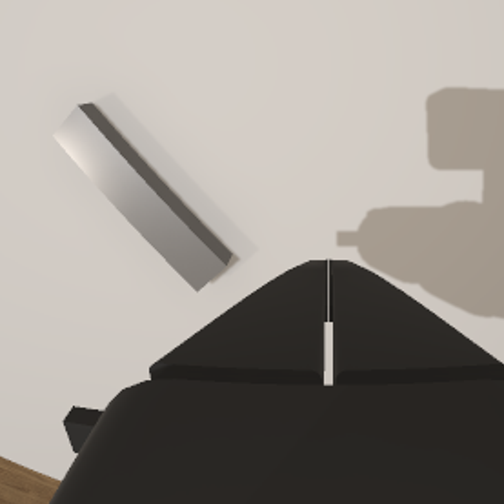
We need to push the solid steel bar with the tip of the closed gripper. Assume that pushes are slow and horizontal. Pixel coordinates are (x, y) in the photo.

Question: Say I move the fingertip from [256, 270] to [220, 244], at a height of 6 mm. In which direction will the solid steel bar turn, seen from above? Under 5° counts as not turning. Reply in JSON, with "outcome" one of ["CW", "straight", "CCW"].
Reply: {"outcome": "straight"}
